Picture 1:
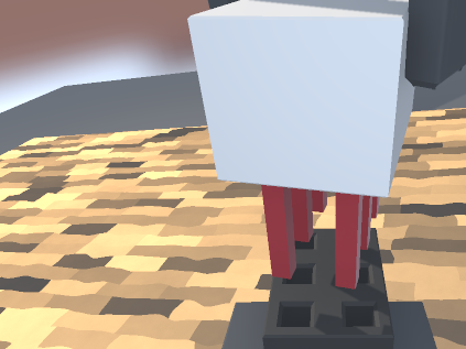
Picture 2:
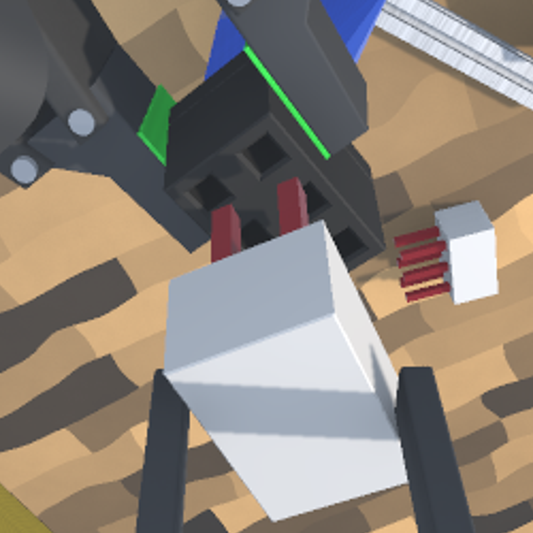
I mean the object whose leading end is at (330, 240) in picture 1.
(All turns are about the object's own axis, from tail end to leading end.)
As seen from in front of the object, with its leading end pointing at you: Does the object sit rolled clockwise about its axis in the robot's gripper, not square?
Yes
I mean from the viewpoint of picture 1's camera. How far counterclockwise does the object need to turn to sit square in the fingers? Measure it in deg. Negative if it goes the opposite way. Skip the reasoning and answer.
-24
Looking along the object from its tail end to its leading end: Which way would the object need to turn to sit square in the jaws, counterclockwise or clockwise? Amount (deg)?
Clockwise, 24°
